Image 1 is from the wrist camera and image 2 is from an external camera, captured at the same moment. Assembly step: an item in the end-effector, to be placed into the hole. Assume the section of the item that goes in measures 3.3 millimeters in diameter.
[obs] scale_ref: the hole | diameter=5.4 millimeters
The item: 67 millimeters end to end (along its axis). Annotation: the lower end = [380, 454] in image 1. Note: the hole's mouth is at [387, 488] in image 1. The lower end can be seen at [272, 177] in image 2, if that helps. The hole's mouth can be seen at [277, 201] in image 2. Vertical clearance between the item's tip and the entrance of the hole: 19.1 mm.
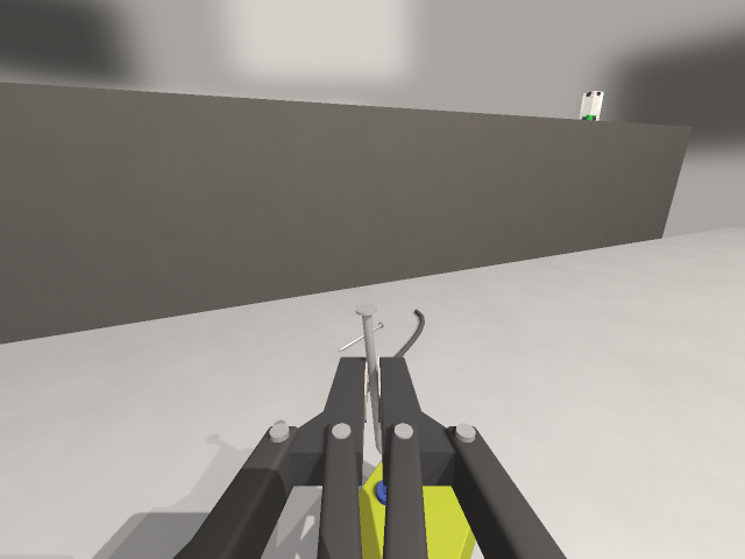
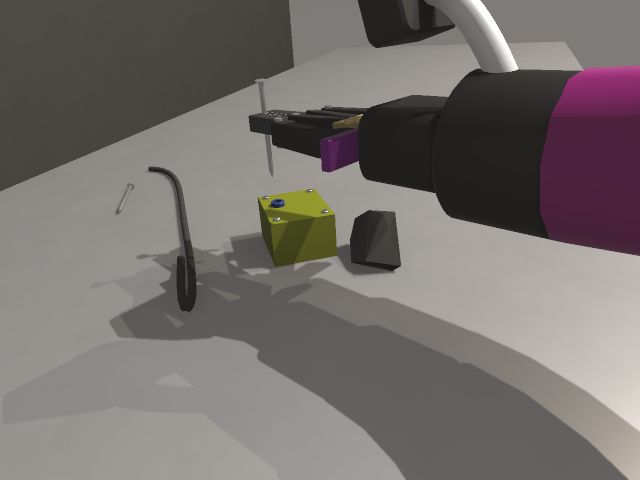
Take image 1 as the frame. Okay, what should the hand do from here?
Swing the item's upper end 3° right and 3° farther from the camera, pivoting on its lower end. Shift the item 2.6 mm right. Then push it straight in.
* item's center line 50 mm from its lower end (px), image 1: [370, 351]
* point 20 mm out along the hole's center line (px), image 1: [386, 453]
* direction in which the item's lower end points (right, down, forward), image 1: [0.08, 0.93, 0.35]
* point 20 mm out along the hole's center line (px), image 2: [274, 174]
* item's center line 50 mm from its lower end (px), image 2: [263, 106]
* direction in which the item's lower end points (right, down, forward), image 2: [0.06, 0.86, 0.50]
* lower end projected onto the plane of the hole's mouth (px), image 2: [274, 202]
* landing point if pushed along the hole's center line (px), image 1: [381, 488]
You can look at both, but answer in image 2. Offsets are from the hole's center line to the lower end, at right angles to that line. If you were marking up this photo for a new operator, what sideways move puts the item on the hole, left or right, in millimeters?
Right, 2.0 mm
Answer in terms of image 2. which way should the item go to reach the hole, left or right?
right
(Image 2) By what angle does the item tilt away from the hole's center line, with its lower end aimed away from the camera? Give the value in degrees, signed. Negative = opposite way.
4
